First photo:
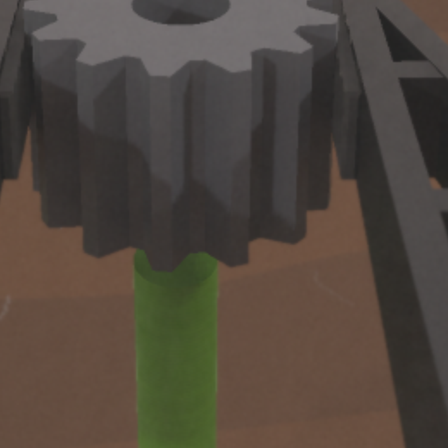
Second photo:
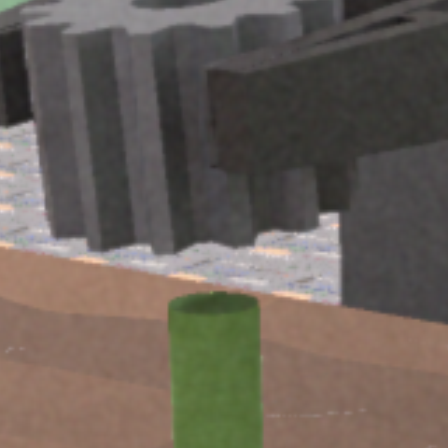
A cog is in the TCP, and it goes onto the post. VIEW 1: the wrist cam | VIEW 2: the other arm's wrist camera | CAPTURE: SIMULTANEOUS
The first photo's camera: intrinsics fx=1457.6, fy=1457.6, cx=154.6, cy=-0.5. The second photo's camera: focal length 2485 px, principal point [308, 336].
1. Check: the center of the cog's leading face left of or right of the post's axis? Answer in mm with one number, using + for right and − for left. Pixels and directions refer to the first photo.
0.6
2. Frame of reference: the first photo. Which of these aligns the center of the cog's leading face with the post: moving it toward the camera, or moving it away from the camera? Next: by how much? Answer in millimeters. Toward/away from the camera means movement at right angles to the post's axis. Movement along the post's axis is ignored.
toward, 0.2 mm
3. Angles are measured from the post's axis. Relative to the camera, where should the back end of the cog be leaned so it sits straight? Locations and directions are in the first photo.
Toward the camera
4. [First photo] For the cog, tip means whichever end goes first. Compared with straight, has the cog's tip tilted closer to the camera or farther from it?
Closer to the camera.
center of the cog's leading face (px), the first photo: [181, 185]
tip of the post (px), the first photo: [175, 259]
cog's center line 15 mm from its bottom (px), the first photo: [180, 27]
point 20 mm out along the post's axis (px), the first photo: [173, 67]
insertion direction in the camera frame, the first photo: [0.01, 0.87, 0.49]
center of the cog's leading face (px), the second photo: [203, 207]
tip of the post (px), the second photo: [213, 303]
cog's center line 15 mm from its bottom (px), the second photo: [183, 24]
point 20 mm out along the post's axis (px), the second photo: [205, 58]
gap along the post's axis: 7.9 mm
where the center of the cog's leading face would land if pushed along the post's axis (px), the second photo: [206, 302]
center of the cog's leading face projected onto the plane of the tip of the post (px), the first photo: [182, 257]
